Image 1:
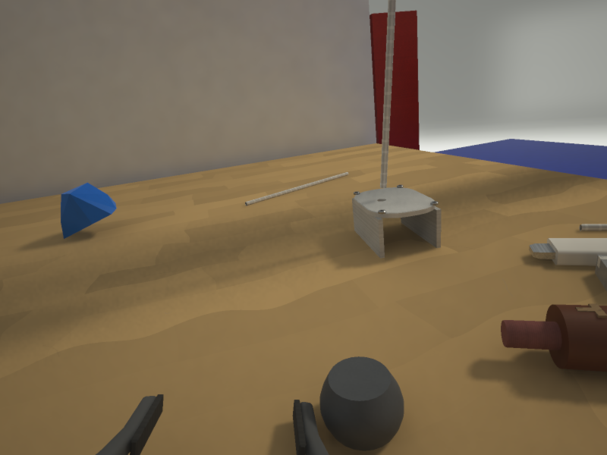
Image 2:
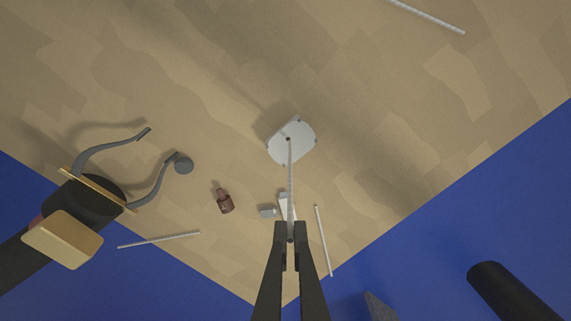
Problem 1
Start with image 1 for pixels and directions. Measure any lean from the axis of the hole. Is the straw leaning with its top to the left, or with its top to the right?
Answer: Top to the right

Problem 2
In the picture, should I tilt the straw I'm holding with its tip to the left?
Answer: No

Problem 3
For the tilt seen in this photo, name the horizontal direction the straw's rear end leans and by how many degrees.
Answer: Right, 5°

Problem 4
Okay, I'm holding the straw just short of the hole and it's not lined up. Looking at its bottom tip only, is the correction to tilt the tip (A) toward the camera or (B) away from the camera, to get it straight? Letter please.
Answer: A

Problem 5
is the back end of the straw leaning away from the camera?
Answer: no

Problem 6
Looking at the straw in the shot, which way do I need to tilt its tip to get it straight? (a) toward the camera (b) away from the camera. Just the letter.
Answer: a

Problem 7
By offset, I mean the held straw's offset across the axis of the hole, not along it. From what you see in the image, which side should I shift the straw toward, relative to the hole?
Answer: The left

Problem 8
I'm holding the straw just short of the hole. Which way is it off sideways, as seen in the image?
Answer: Right.
